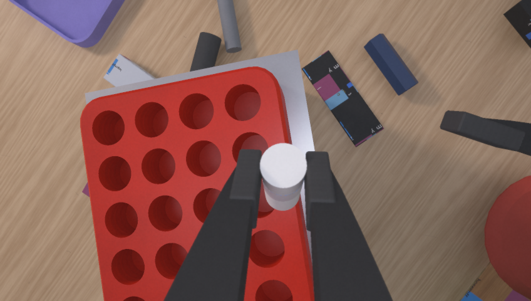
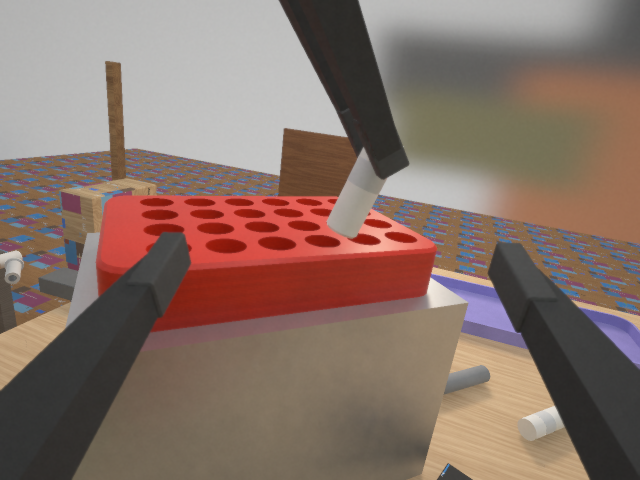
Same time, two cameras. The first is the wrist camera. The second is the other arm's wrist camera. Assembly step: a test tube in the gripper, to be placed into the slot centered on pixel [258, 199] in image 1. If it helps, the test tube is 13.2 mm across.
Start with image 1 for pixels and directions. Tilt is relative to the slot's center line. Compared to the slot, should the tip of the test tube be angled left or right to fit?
Right.

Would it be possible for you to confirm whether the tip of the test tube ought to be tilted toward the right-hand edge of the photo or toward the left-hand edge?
It ought to be tilted toward the right-hand edge.

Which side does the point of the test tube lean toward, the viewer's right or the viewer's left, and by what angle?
The viewer's left, 5.5°

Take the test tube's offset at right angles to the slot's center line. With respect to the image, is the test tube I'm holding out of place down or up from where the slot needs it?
up

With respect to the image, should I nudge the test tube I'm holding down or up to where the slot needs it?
down

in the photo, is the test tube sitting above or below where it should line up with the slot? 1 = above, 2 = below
1

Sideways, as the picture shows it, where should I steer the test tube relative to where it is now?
Further left

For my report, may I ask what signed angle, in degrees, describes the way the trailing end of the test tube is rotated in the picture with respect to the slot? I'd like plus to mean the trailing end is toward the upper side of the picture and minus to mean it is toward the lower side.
+17.4°
